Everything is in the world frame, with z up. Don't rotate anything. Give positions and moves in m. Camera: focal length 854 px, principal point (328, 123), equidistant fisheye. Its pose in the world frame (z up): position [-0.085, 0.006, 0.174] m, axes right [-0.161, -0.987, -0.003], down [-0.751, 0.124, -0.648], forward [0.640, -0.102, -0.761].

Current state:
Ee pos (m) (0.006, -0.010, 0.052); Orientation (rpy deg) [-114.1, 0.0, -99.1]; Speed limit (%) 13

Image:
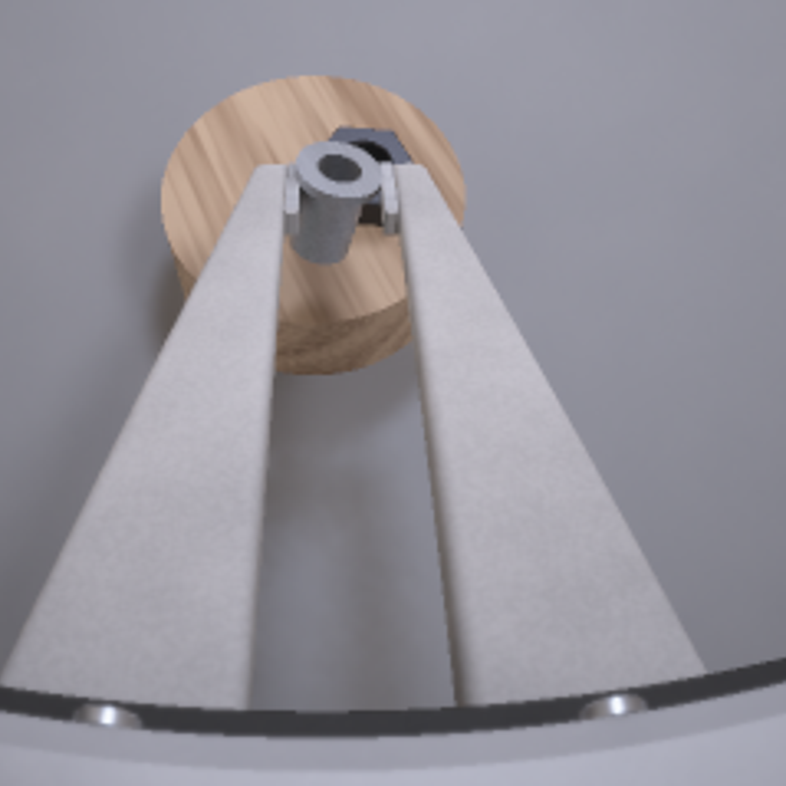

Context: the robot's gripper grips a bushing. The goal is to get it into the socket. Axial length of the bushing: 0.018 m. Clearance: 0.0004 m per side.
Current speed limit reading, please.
13%
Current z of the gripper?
0.052 m
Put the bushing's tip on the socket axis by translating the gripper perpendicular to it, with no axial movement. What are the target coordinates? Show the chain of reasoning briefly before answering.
Now at (0.006, -0.010, 0.052)
Move by (0.022, -0.013, 0.000)
x: 0.006 + 0.022 = 0.028
y: -0.010 - 0.013 = -0.023
z: 0.052 + 0.000 = 0.052
So: (0.028, -0.023, 0.052)
